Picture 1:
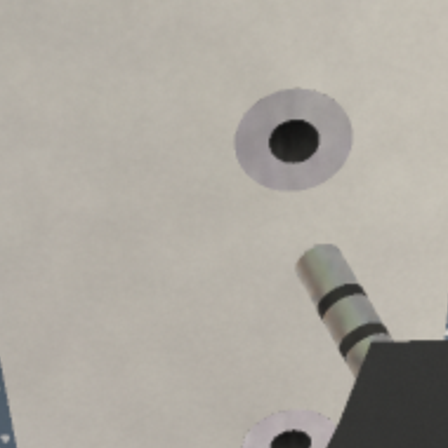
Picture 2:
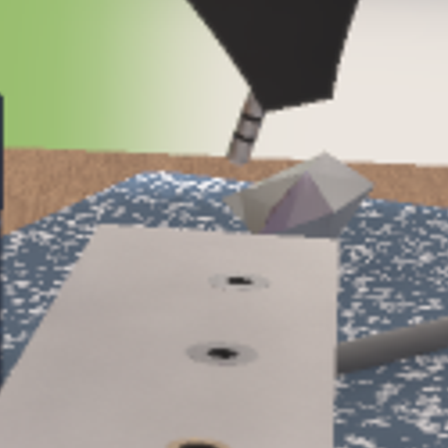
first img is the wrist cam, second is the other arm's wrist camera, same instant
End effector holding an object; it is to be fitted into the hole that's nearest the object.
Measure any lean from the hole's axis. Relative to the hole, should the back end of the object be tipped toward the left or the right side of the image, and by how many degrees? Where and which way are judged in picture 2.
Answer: Toward the left side, 15 degrees

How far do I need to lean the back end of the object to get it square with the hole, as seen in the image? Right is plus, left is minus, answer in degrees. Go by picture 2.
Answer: -15°

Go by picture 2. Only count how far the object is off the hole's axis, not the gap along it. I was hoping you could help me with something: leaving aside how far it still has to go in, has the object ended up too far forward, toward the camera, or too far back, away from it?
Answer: back

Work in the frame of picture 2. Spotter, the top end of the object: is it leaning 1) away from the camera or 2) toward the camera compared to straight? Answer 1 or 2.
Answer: 2

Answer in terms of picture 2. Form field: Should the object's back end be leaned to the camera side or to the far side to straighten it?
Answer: The back end should be leaned 16° to the far side.

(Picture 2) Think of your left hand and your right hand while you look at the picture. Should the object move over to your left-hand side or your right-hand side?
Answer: It should move over to the right-hand side.

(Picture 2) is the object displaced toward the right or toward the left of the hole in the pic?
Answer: toward the left

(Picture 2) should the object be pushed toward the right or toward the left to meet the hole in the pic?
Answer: toward the right
